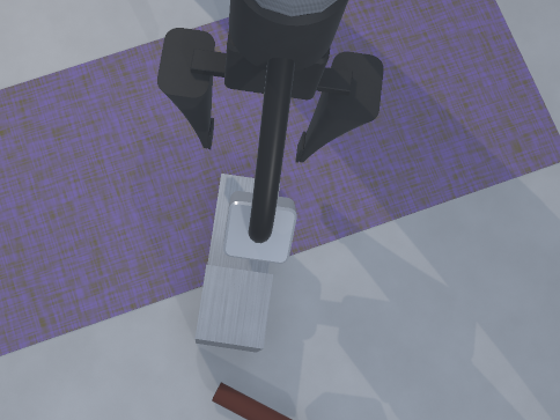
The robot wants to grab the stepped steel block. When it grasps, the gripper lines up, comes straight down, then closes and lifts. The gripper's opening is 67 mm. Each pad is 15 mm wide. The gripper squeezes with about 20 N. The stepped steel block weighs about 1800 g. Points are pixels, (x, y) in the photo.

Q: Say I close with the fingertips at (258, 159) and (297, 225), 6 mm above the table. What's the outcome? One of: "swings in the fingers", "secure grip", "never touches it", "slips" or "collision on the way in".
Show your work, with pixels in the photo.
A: Way in: clear.
The fingers overlap it by 6 mm from their tips.
They meet a corner or a slope.
That's too steep for friction to hold.
Answer: slips
